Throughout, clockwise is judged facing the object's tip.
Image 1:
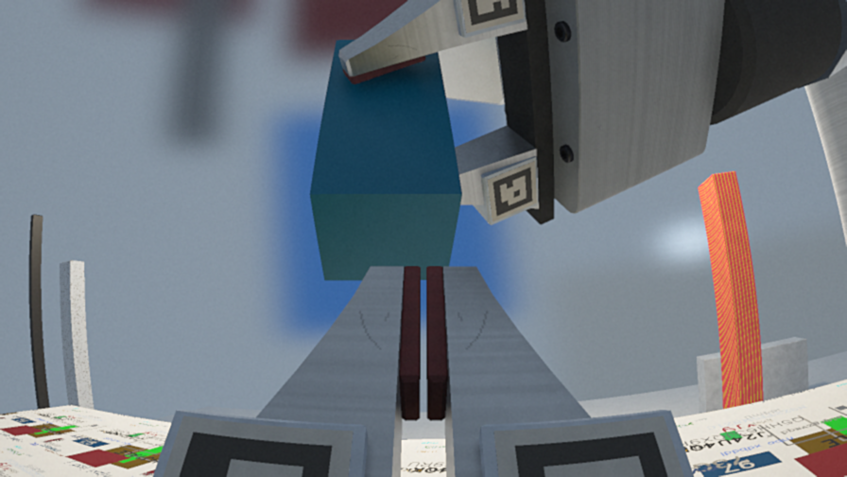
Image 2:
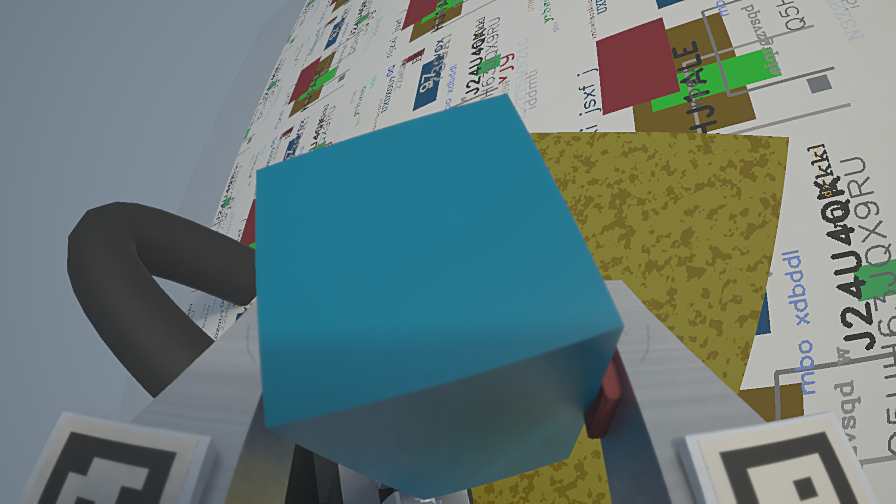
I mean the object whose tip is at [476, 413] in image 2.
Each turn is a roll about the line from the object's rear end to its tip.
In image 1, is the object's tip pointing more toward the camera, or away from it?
toward

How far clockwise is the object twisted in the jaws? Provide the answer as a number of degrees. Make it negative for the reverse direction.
14
